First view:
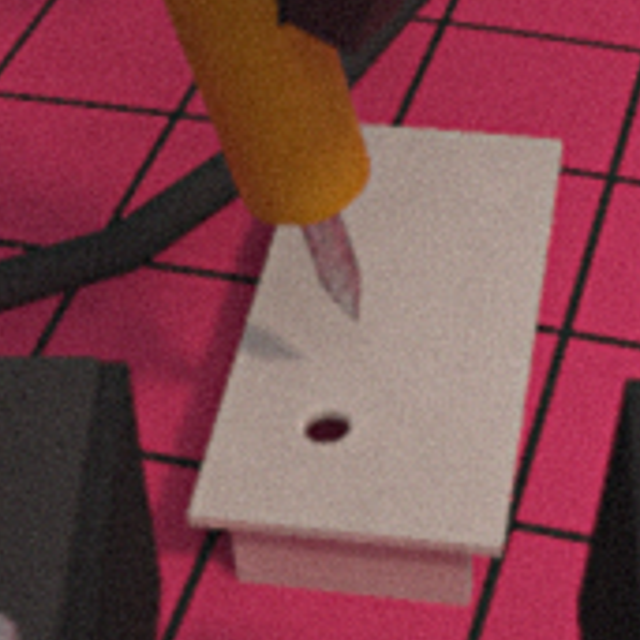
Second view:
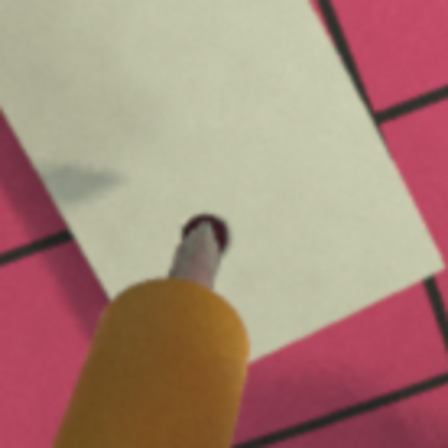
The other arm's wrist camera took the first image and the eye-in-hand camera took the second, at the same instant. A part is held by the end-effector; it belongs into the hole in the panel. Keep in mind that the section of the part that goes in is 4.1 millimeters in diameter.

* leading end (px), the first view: (355, 319)
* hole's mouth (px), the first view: (326, 424)
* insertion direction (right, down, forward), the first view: [0.01, 0.62, 0.78]
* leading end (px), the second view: (206, 224)
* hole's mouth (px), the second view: (204, 238)
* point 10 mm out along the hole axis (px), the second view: (200, 271)
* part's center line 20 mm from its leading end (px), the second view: (173, 343)
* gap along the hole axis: 11.5 mm
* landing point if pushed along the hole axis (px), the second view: (211, 189)
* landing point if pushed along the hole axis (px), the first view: (360, 398)
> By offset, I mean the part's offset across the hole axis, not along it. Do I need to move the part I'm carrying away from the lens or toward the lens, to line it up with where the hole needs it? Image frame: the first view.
I need to move it toward the lens.
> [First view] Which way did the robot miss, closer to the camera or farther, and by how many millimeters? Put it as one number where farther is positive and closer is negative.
+3.3 mm
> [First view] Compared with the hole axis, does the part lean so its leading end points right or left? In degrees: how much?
11 deg right
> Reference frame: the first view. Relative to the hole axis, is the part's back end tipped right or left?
left
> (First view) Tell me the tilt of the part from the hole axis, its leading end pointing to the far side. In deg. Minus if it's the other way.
+5
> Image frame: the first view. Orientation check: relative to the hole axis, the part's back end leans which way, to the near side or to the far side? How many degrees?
5 deg to the near side
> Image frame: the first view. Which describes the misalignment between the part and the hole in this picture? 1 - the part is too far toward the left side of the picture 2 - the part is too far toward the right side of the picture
2
